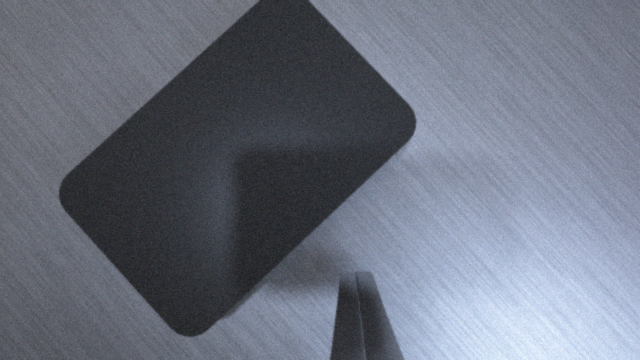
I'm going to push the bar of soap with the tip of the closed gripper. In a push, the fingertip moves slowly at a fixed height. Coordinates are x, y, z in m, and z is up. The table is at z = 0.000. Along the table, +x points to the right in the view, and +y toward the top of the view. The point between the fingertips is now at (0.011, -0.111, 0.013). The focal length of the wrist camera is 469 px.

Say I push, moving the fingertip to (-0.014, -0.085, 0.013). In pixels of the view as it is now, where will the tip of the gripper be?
(269, 190)

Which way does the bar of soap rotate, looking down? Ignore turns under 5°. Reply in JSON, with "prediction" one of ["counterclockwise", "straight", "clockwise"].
{"prediction": "straight"}

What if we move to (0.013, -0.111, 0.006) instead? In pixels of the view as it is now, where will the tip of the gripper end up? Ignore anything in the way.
(359, 275)

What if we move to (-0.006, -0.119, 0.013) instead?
(298, 306)

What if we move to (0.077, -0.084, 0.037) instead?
(631, 181)
